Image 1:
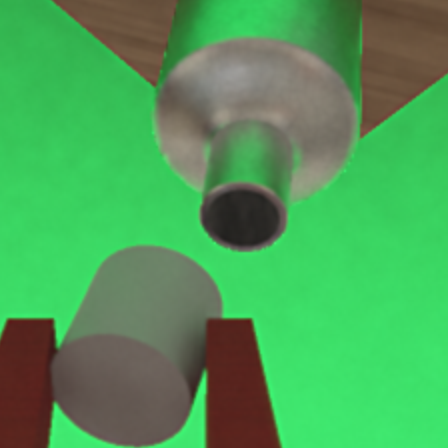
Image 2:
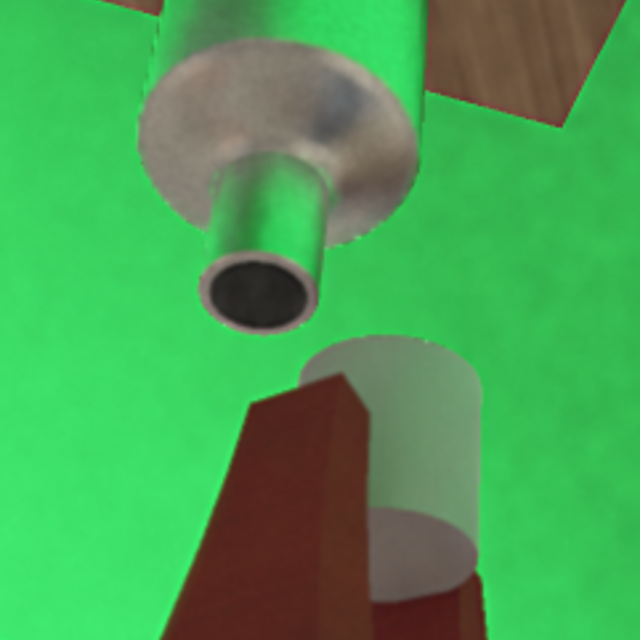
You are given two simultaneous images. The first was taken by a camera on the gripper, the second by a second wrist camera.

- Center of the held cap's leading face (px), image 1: [158, 298]
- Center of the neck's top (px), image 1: [243, 218]
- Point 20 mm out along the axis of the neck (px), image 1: [229, 326]
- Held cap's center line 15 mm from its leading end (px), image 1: [125, 376]
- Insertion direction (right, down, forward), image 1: [0.09, -0.56, 0.82]
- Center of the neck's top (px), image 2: [258, 295]
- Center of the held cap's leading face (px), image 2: [390, 385]
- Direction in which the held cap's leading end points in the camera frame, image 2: [0.01, -0.77, 0.63]
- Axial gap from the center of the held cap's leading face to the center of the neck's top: 6.0 mm
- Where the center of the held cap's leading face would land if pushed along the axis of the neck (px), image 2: [392, 337]
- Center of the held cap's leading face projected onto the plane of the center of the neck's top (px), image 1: [164, 268]
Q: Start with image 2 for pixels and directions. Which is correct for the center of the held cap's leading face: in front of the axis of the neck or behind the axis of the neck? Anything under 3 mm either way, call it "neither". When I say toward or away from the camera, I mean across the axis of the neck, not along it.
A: Behind
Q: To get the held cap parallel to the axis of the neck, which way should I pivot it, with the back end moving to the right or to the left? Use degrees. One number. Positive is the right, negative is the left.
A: -1
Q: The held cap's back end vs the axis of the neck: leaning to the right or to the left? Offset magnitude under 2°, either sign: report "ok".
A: ok
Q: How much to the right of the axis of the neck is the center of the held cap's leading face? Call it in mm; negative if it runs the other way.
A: +13.0
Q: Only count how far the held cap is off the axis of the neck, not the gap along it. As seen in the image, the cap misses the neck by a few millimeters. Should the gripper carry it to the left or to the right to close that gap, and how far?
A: To the left, 13.0 mm
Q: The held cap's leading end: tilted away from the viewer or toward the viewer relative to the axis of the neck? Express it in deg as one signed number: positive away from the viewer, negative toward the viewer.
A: -8
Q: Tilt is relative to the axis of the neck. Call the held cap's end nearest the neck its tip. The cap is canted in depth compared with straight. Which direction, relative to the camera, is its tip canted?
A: Toward the camera
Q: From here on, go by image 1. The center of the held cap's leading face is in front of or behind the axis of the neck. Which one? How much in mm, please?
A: Behind, 10.2 mm
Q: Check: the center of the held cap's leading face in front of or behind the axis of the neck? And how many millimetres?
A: Behind, 10.2 mm
